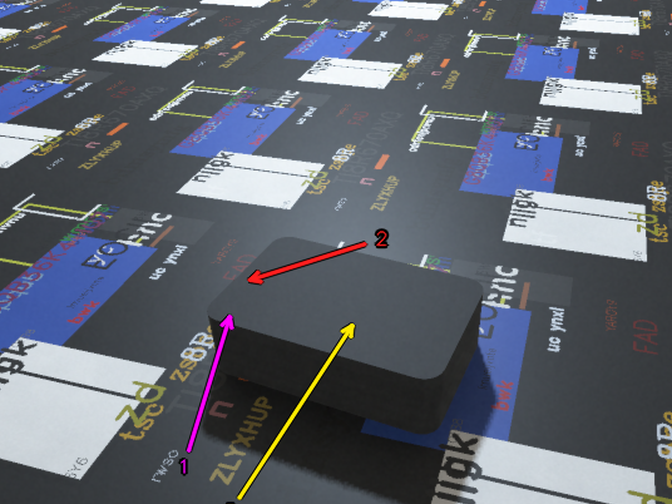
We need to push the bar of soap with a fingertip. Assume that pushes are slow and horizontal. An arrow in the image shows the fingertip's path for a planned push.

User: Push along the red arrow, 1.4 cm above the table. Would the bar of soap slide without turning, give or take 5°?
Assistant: No.

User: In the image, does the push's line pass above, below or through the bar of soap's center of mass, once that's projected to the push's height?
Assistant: Above it

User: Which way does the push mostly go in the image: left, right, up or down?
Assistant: left
